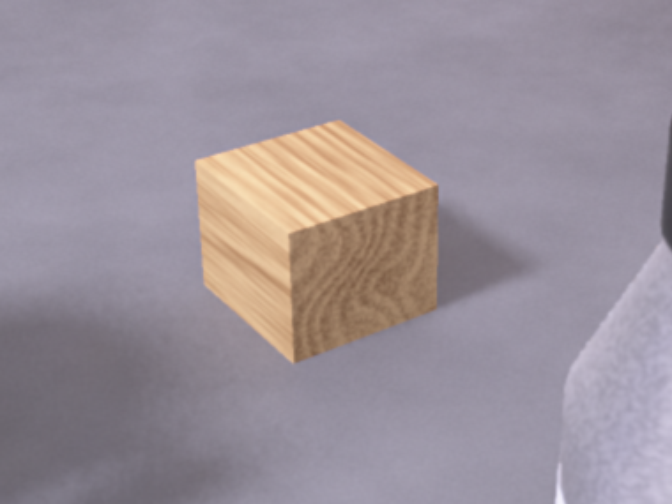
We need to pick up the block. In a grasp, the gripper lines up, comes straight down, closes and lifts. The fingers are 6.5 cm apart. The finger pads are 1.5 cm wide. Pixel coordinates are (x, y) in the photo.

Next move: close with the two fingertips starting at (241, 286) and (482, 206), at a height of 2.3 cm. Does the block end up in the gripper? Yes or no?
Yes
